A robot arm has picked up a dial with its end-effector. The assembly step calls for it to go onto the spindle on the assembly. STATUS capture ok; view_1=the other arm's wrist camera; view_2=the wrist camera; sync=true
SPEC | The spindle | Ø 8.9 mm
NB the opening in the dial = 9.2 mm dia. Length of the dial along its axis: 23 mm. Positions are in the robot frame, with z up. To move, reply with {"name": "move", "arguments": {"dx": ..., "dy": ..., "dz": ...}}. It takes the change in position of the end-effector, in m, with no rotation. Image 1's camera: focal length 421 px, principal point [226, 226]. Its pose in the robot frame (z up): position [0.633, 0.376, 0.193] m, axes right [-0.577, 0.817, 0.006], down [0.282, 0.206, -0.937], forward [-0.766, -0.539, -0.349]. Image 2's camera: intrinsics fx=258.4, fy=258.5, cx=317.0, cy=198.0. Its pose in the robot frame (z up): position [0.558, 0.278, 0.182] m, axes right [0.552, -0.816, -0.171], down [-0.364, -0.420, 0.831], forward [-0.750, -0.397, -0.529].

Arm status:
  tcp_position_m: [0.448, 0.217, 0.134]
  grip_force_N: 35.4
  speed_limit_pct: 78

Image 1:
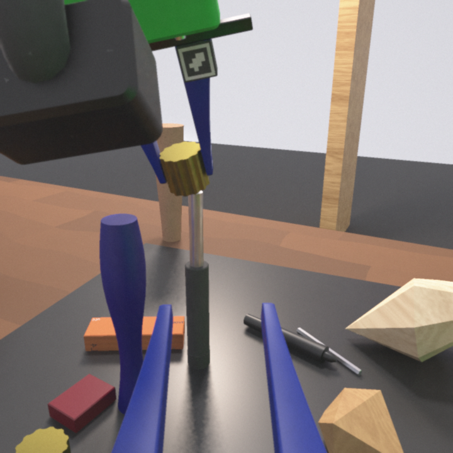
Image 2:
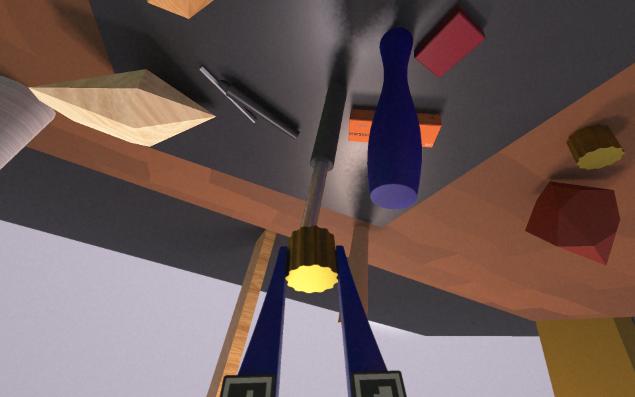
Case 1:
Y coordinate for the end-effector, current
0.217 m
